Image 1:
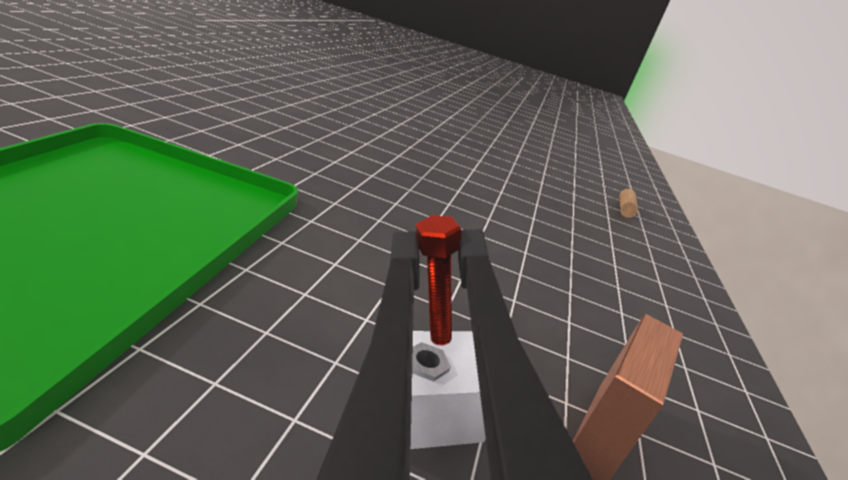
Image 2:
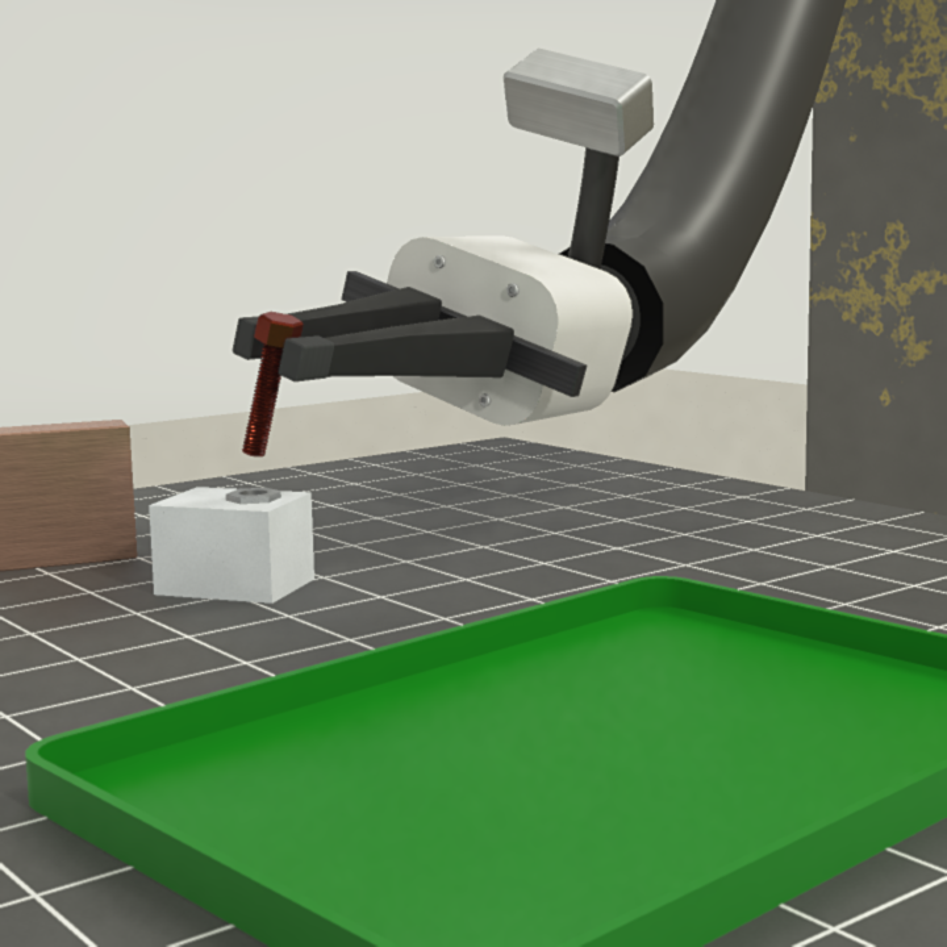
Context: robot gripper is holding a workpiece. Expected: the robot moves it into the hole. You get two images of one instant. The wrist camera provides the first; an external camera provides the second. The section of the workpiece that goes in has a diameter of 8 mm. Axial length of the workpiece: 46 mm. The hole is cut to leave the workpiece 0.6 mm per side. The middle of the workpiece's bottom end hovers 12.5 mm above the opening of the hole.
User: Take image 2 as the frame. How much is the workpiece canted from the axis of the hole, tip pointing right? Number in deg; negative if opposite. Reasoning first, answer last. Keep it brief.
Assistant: Tip at (253, 453)
30 mm back along its center line: (271, 366)
If it were straight, that would be at (249, 361)
The difference has a component of 21.7 px right
At about 3.15 px/mm, that's 21.7 / 3.15 = 6.9 mm
Its upper end leans asin(6.9 / 30) = 13° that way, so its tip points left
Final answer: -13
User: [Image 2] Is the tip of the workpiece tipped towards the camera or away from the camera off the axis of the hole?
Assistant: Away
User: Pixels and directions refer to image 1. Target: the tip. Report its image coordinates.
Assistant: (441, 338)
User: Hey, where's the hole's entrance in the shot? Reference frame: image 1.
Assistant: (428, 358)
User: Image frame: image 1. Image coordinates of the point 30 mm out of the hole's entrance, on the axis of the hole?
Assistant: (450, 294)
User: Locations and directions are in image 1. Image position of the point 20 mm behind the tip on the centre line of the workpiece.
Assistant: (439, 293)
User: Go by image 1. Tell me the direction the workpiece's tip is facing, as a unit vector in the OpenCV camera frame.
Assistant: [0.04, 0.86, 0.51]
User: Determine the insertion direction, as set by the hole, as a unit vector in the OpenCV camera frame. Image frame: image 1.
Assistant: [-0.25, 0.85, 0.47]
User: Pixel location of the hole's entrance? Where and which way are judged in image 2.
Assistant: (253, 492)
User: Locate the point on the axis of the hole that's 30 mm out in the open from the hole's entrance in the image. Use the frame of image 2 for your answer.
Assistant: (249, 400)
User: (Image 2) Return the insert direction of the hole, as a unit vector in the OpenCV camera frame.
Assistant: [0.02, 0.98, 0.18]
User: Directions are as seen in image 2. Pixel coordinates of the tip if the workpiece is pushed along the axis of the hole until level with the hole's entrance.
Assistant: (255, 490)
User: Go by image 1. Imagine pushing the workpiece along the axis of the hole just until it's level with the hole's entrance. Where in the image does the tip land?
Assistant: (431, 364)
